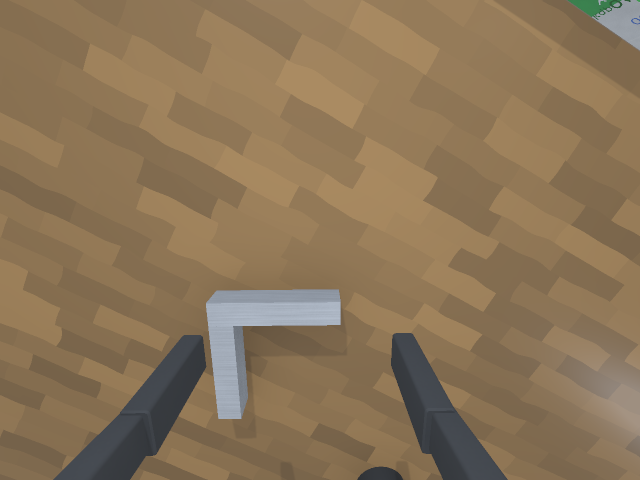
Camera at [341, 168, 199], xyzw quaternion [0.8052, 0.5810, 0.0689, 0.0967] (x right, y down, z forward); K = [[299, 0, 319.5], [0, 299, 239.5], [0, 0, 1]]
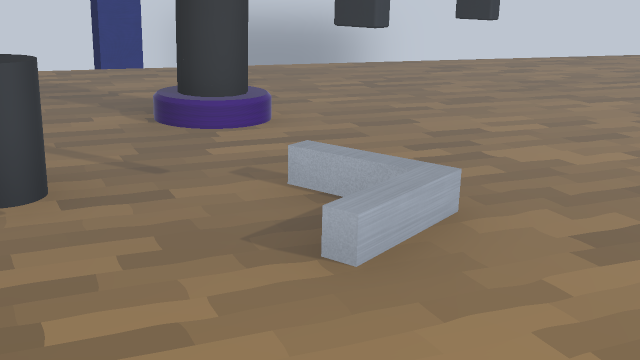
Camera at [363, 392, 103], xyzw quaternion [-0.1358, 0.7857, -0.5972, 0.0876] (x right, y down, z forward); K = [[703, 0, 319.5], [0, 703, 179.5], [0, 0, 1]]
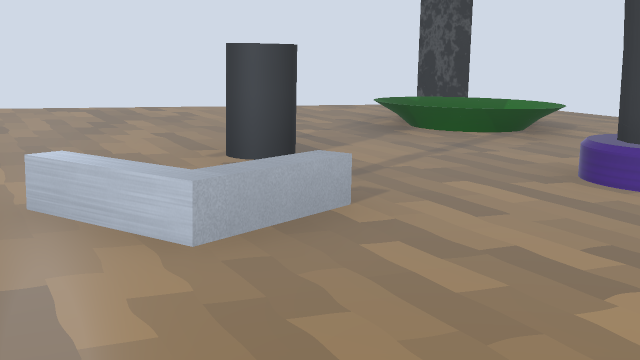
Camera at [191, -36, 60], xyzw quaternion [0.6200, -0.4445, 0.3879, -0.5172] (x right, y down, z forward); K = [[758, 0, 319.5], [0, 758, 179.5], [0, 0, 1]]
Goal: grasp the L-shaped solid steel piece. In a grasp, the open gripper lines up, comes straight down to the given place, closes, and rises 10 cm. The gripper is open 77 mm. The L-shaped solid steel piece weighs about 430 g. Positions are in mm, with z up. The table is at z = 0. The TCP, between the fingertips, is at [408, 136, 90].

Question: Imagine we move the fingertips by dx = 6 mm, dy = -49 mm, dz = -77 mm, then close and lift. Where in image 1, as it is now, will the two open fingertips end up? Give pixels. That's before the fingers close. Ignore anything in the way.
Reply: [185, 311] and [298, 310]

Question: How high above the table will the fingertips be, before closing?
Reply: 13 mm

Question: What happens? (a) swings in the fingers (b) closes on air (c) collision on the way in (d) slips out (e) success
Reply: c

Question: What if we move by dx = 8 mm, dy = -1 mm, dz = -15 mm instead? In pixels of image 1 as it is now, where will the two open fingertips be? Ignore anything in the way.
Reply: [221, 347] and [386, 346]

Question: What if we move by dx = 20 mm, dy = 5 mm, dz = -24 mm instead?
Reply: [247, 354] and [399, 353]

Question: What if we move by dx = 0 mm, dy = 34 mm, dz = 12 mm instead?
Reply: [277, 345] and [487, 343]

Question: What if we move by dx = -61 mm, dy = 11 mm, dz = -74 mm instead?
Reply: [226, 188] and [354, 187]
